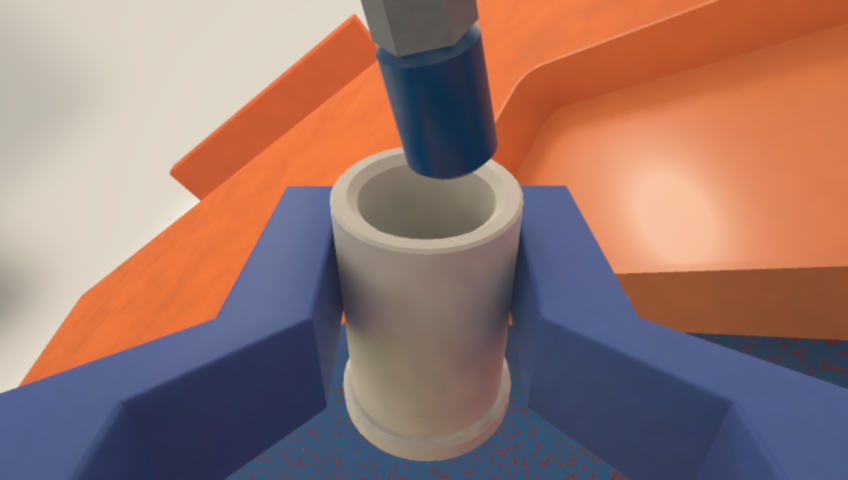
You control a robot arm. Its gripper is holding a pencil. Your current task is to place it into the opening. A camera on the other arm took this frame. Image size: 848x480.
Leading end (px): [453, 156]
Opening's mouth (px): [426, 190]
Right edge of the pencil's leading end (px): [489, 150]
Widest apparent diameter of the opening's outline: 141 px
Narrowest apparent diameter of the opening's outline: 77 px
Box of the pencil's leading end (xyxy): [417, 135, 489, 179]
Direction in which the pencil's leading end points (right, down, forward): [0.21, 0.71, 0.67]
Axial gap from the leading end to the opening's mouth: 8 mm
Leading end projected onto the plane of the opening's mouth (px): [451, 214]
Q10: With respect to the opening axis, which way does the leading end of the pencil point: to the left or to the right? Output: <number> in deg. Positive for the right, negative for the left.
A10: 12
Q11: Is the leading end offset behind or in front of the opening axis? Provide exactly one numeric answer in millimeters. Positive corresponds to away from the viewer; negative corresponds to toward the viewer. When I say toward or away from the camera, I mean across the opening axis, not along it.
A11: -5
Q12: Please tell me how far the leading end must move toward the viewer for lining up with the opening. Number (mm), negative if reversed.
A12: -5
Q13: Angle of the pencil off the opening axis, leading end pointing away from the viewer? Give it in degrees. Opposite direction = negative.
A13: 6
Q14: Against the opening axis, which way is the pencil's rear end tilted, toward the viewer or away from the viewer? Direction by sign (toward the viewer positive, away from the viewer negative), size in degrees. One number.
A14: 6
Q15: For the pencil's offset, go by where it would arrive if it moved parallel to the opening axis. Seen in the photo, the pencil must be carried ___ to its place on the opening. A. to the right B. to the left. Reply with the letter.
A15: B
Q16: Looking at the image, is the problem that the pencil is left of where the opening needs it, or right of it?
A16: It's right of it.
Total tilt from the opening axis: 13 deg
